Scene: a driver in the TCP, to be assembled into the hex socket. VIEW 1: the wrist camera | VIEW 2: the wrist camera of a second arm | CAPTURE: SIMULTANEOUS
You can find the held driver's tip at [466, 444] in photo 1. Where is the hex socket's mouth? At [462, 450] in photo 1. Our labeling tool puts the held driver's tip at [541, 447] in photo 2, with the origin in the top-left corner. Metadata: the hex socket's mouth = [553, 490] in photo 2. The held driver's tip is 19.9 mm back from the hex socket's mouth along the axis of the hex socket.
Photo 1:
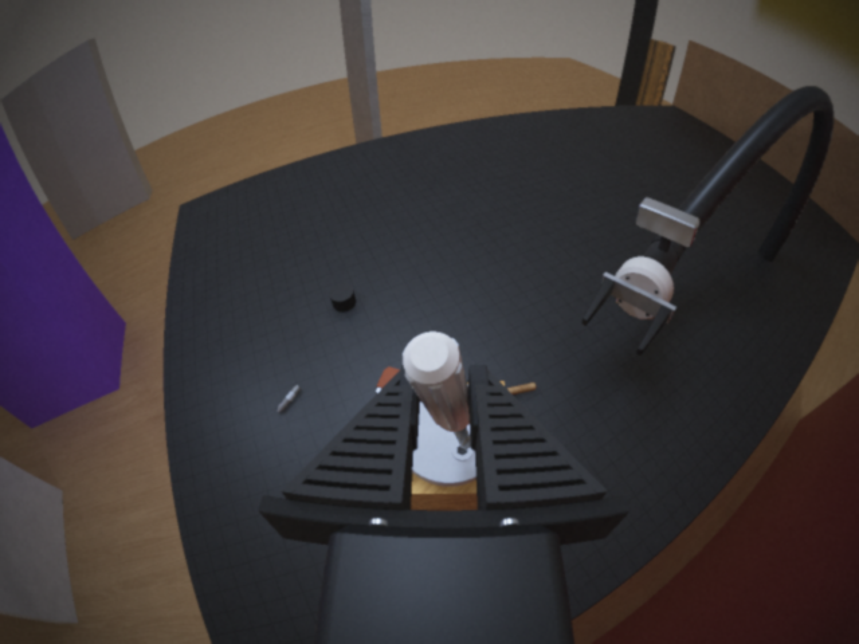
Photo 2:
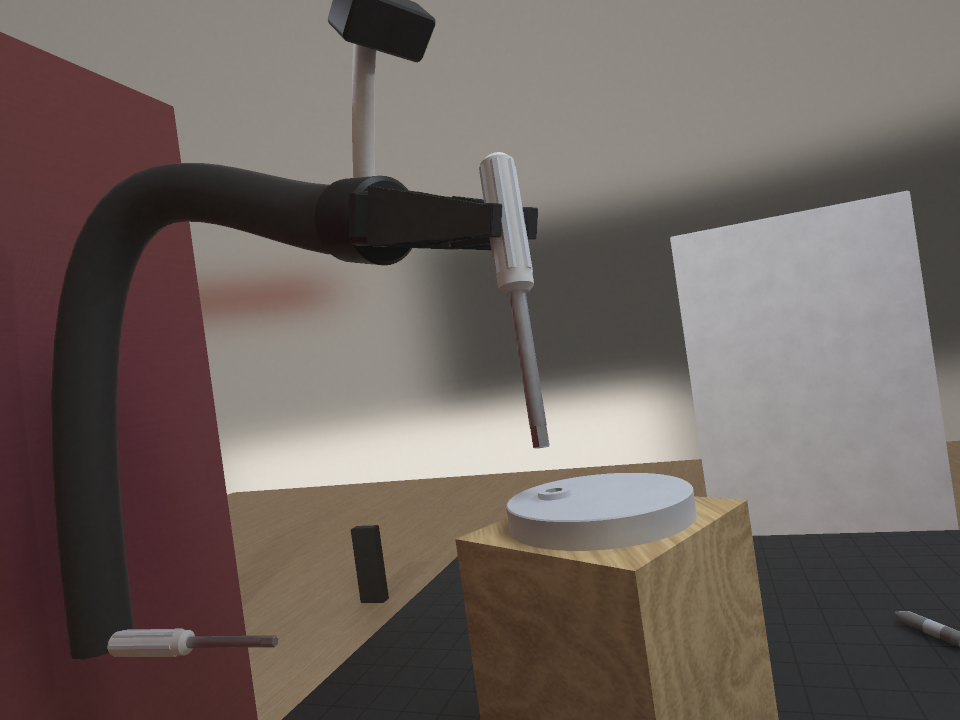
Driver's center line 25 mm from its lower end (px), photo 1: [463, 436]
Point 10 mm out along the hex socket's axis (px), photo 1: [462, 445]
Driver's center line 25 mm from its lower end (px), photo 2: [533, 394]
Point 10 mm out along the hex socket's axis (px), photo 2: [550, 468]
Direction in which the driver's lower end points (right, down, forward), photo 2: [0.14, 0.97, -0.20]
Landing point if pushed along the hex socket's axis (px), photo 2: [547, 490]
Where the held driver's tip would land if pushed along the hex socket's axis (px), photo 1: [464, 453]

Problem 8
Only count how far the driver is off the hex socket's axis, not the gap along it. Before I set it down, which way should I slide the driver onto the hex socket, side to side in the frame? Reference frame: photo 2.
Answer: Right

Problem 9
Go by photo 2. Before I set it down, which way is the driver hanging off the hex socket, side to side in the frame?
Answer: Left

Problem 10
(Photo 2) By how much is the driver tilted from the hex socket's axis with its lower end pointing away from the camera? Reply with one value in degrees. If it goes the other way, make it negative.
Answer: -11

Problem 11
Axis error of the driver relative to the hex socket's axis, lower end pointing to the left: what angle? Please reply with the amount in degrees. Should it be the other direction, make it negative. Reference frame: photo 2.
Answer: -1

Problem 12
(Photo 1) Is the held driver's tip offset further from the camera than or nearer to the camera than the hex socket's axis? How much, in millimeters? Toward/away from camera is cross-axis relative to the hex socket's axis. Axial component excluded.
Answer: Nearer, 2.1 mm

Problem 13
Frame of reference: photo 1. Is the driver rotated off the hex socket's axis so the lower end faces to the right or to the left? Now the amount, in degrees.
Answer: Right, 6°

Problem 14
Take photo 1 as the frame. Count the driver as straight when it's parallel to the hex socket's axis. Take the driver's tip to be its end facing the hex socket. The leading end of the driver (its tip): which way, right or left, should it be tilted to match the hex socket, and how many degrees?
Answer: Left, 6°
